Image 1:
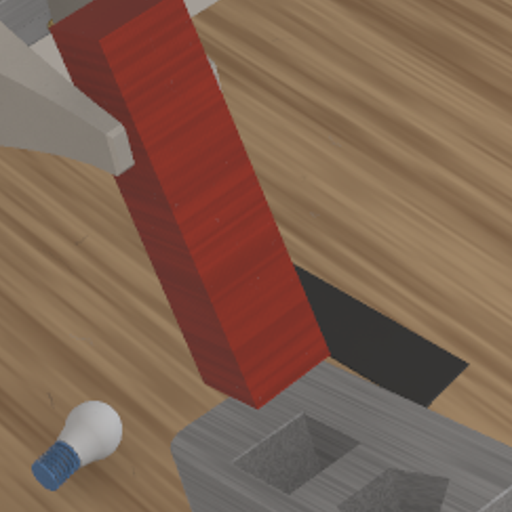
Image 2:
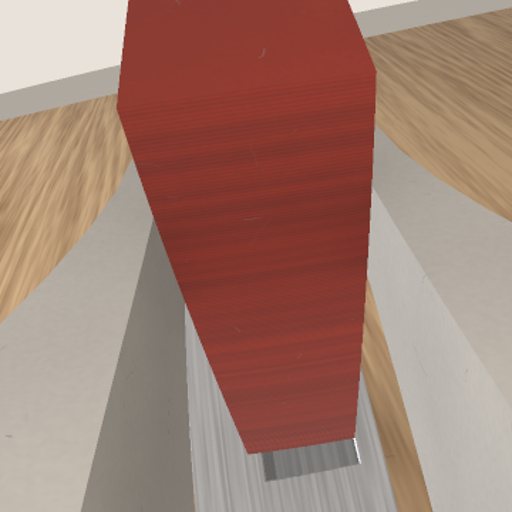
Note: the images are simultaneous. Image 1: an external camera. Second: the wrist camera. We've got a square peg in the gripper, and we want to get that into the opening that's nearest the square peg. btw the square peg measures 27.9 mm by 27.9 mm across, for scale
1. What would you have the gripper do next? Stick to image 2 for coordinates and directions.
Swing the square peg's rear end 3° left and 3° away from the camera, pivoting on its tip. Shift the square peg 1.3 mm away from the camera. Then guide it straight in.
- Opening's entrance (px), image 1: x=295, y=451
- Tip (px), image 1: x=266, y=369
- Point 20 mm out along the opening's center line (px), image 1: x=277, y=394
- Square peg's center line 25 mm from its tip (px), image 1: x=236, y=298
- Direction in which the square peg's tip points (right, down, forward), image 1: [0.36, 0.89, 0.28]
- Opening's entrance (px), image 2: x=304, y=431
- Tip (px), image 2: x=293, y=399
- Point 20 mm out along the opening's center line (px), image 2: x=296, y=406
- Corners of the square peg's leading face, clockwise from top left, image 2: x=237, y=361, x=335, y=347, x=354, y=438, x=247, y=454
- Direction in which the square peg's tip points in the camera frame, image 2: [0.07, 0.75, 0.66]
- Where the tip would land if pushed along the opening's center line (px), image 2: x=305, y=434
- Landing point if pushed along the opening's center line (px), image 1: x=293, y=450
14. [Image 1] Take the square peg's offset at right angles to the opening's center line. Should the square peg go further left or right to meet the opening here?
right
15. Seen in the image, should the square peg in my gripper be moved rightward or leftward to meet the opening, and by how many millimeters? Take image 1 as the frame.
Rightward, 0.7 mm
